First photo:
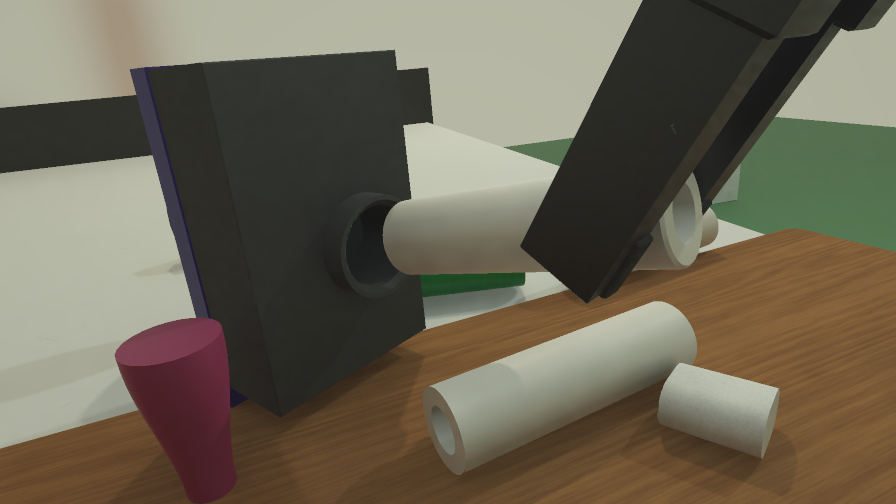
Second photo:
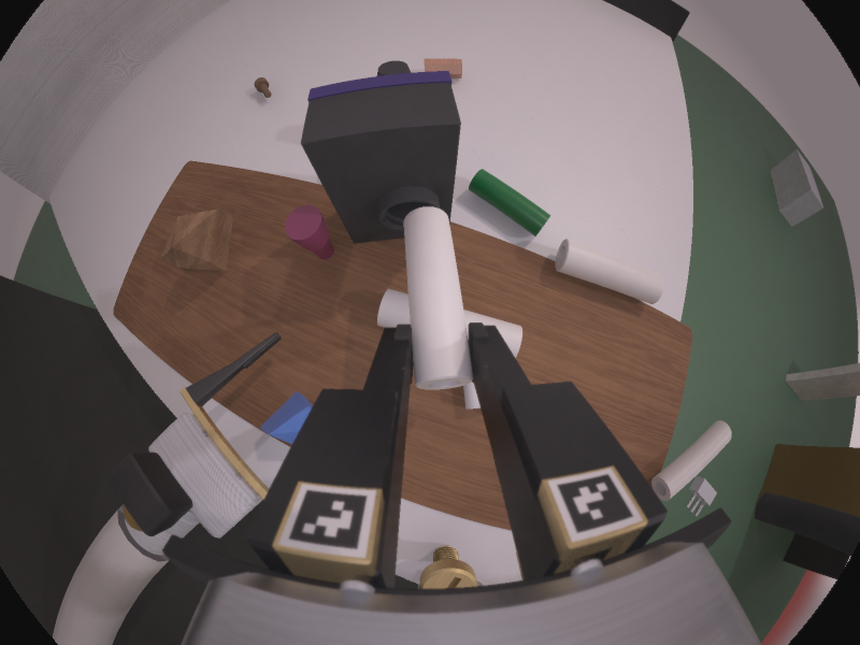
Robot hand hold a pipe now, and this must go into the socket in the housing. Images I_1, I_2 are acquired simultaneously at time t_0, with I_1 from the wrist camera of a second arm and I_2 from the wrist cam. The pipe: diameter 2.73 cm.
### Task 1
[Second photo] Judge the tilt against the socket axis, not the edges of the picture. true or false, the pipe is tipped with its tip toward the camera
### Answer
false
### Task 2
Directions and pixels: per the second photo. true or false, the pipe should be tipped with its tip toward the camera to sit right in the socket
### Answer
true
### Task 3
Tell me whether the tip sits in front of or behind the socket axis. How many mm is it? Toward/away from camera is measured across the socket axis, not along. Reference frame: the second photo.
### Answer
In front, 1.5 mm
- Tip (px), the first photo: (411, 237)
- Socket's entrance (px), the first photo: (382, 247)
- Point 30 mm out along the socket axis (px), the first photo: (445, 260)
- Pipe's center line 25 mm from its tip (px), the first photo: (462, 232)
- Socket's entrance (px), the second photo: (410, 216)
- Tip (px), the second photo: (426, 222)
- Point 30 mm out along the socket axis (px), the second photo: (414, 261)
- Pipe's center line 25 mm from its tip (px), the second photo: (430, 255)
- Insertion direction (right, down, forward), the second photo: [-0.09, -0.97, 0.21]
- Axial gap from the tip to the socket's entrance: 5.7 mm
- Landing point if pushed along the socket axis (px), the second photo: (425, 214)
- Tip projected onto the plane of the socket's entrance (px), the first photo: (400, 235)
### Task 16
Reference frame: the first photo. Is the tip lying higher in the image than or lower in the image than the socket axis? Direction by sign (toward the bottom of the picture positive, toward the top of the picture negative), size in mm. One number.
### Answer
-5.5
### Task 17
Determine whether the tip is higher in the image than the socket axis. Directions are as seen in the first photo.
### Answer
Yes
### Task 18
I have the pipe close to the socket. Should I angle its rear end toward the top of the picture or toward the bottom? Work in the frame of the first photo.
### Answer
Bottom
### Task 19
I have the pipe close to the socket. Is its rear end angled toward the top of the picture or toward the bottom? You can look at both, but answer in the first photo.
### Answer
Top
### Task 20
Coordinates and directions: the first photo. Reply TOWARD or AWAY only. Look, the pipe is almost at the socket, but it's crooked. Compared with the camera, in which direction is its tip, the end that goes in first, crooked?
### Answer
AWAY
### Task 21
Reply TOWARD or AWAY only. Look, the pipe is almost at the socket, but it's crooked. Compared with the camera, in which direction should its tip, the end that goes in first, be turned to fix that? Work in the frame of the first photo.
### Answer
TOWARD
